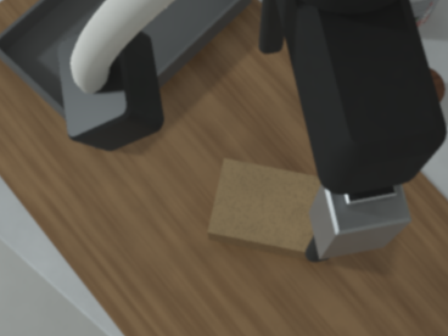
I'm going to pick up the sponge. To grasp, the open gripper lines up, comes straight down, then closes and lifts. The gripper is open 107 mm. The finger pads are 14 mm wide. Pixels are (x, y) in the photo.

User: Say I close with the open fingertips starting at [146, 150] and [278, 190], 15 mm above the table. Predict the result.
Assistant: A finger hits the sponge on the way in.
